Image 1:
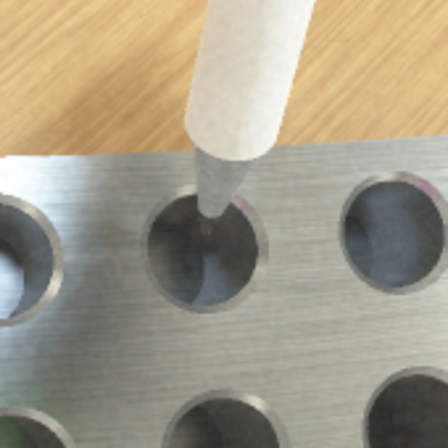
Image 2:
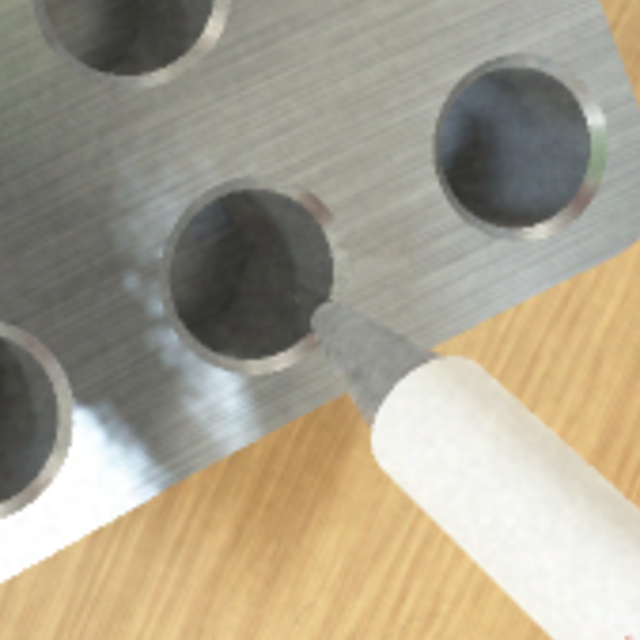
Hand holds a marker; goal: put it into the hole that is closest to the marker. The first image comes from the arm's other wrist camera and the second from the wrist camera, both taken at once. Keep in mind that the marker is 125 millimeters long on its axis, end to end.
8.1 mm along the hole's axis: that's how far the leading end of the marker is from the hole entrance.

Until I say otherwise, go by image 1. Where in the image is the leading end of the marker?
[204, 232]
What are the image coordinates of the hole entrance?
[205, 248]
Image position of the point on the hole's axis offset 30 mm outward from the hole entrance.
[248, 230]
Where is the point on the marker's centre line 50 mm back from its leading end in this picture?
[246, 61]
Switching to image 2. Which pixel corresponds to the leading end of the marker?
[295, 288]
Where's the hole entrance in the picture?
[256, 275]
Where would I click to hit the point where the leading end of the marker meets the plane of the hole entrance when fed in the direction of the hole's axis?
[276, 285]
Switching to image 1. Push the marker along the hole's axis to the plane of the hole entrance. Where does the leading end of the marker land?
[194, 237]
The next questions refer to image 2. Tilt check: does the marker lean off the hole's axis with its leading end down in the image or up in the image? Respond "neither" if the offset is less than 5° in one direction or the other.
Up
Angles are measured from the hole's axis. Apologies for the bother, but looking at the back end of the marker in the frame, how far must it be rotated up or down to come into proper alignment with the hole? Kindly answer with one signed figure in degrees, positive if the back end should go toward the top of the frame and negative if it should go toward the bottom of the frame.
+22°
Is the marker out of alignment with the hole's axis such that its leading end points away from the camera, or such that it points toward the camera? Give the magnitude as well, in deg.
Toward, 20°
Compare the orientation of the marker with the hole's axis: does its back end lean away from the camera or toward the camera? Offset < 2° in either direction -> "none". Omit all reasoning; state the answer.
Away
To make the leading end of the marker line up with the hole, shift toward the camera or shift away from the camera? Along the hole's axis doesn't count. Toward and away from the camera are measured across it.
Toward
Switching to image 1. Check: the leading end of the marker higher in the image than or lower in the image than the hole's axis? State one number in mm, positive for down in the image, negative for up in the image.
-3.0
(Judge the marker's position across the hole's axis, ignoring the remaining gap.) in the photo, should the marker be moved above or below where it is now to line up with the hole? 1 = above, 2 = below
2
